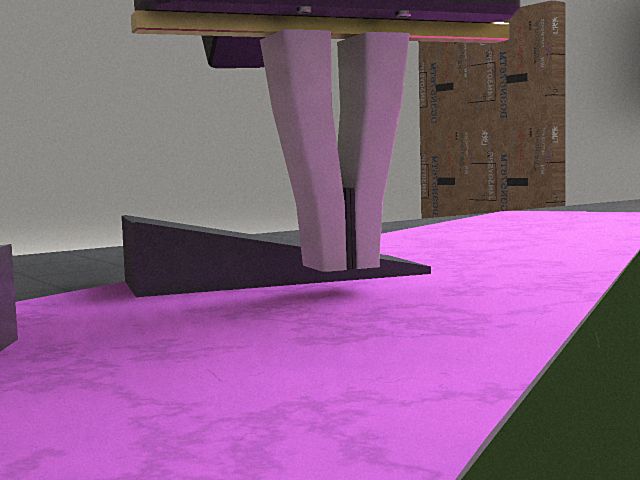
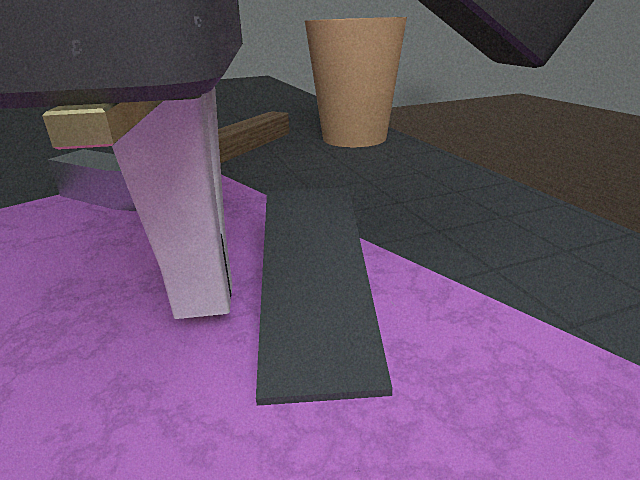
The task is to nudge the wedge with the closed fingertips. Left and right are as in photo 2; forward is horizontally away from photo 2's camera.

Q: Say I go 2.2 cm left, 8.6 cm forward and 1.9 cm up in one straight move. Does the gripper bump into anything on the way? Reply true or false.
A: false
